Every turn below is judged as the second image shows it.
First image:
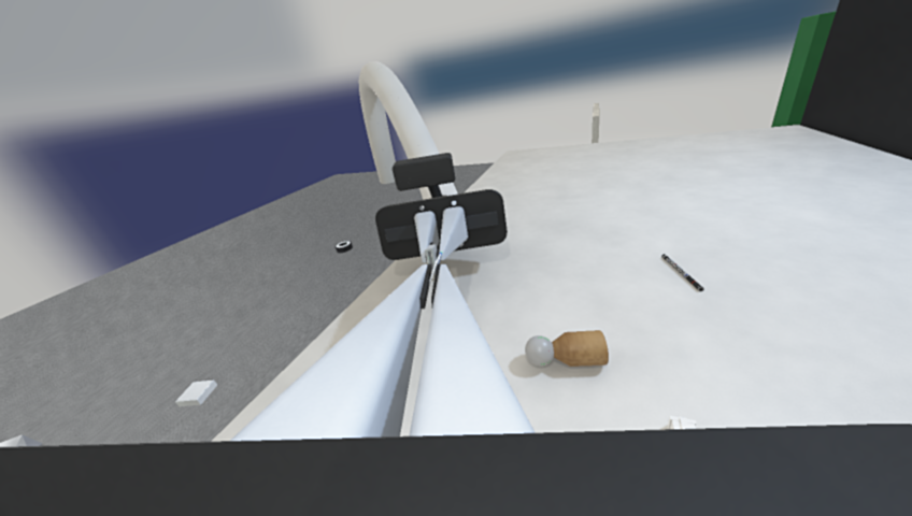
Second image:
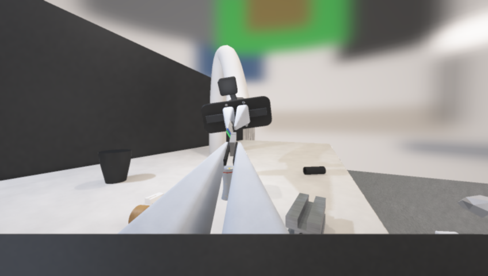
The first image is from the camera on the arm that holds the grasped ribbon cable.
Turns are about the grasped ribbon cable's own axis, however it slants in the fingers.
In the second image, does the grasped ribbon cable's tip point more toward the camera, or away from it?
toward

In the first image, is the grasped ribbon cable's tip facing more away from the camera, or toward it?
away

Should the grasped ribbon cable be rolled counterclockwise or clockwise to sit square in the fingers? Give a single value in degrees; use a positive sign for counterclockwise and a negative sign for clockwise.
-19.1
